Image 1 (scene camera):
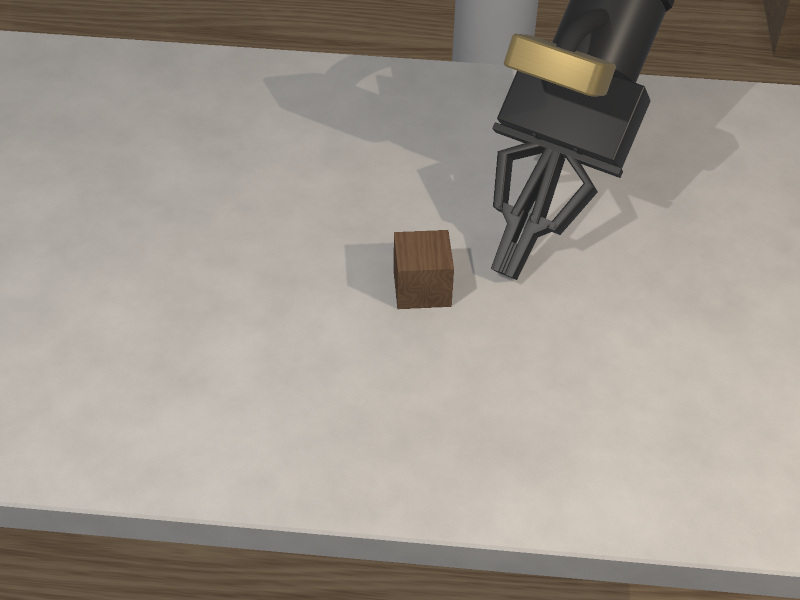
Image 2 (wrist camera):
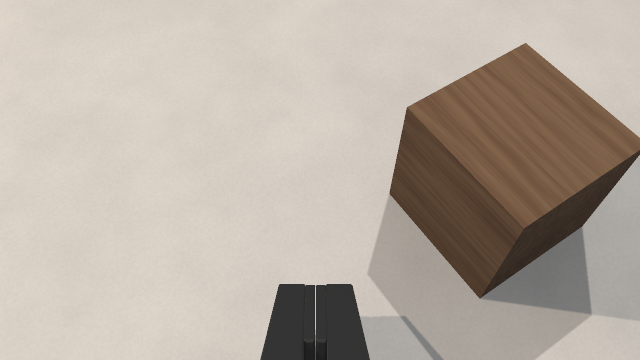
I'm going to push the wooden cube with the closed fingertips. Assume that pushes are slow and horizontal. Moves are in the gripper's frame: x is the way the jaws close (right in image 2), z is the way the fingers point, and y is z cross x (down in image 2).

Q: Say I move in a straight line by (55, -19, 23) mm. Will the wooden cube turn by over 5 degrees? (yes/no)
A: yes
